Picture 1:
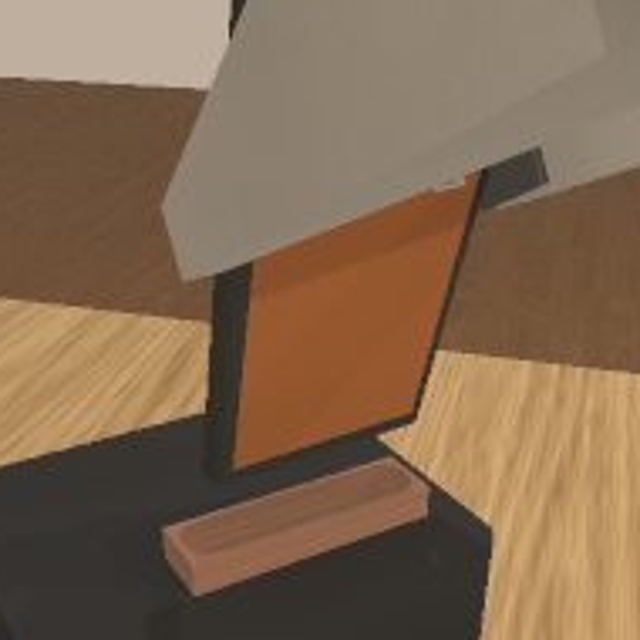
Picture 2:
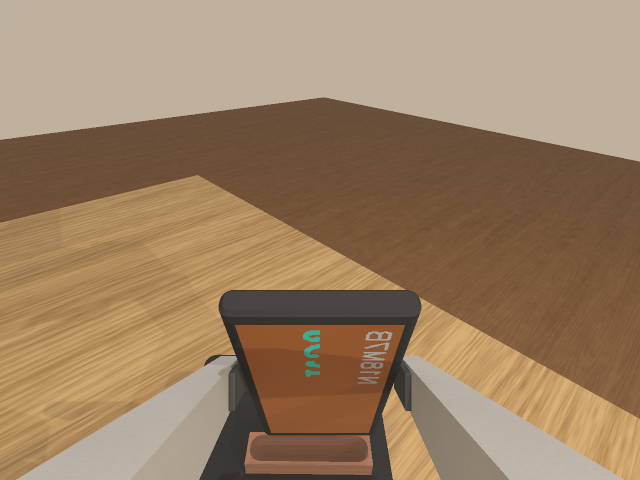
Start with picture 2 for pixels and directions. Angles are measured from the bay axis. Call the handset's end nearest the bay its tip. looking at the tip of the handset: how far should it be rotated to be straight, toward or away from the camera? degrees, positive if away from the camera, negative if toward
-17°
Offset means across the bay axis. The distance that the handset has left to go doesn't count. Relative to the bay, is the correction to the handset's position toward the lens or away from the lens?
Toward the lens
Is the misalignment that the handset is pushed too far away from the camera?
Yes
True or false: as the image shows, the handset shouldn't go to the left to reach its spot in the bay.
False
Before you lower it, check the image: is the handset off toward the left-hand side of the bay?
No
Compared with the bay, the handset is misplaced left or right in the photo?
Right
